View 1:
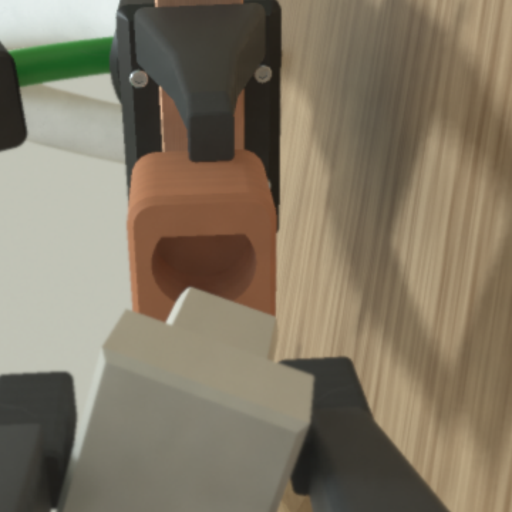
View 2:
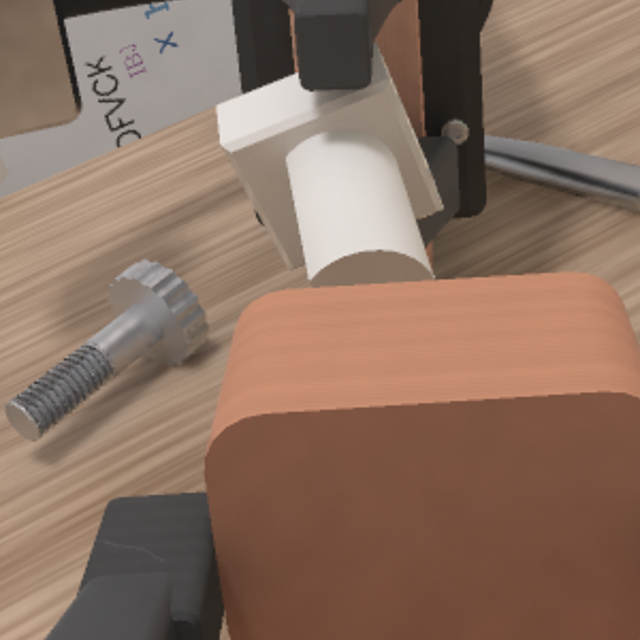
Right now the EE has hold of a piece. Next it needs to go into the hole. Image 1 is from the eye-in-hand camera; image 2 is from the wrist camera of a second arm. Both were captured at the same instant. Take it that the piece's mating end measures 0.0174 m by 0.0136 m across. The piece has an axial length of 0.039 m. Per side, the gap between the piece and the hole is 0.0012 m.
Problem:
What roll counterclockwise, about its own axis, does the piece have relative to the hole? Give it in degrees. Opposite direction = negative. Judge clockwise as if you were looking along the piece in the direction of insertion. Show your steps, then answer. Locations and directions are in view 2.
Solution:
Across its leading end, its midline runs from (316, 327) to (420, 285)
Matched to the hole, that would run from (312, 315) to (423, 297)
So it's rolled about 17° clockwise
Final answer: -17
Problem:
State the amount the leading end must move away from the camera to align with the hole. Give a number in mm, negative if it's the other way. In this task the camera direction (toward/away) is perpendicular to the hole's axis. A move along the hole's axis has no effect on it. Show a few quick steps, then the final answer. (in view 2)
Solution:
View 2: leading end at (368, 306), hole at (381, 398)
View 1: leading end at (223, 328), hole at (203, 264)
Let g be the gap along the axis, d the offset away from view 2's camera, and s the offset to the right in view 2
s ≈ -1.7 mm
In view 2 it looks 11.0 mm out along the axis: 0.56 g - 0.83 d - 0.01 s = 11.0
In view 1 it looks 2.4 mm across the axis (right is positive): 1.0 d + 0.05 s = 2.4
Solving: g = 23.3 mm, d = 2.5 mm
Final answer: -2.5
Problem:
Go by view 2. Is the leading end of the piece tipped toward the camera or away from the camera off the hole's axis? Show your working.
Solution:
Leading end at (368, 306)
30 mm back along its center line: (334, 168)
If it were straight, that would be at (372, 202)
The difference has a component of 36.4 px toward the camera
At about 6.39 px/mm, that's 36.4 / 6.39 = 5.7 mm
Its rear end leans asin(5.7 / 30) = 11° that way, so its leading end points away from the camera
Final answer: Away
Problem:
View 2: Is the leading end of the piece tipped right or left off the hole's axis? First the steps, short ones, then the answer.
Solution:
Leading end at (368, 306)
30 mm back along its center line: (334, 168)
If it were straight, that would be at (372, 202)
The difference has a component of 38.0 px left
At about 7.01 px/mm, that's 38.0 / 7.01 = 5.4 mm
Its rear end leans asin(5.4 / 30) = 10° that way, so its leading end points right
Final answer: Right
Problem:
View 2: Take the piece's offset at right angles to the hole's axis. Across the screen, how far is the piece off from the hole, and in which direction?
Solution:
1.7 mm to the left
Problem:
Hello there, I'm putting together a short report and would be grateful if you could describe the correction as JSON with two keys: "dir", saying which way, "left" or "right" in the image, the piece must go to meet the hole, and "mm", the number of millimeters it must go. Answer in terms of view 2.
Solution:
{"dir": "right", "mm": 1.7}
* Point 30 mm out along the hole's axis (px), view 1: (211, 365)
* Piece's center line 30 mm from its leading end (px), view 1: (187, 435)
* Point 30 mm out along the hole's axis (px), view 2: (383, 262)
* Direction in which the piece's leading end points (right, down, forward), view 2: [0.22, 0.54, -0.81]
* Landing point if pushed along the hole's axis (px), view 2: (364, 419)
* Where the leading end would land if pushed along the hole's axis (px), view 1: (216, 255)
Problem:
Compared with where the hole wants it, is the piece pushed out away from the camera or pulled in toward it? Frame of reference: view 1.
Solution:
Pulled in
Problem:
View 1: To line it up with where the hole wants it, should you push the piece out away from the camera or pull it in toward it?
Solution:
Push out
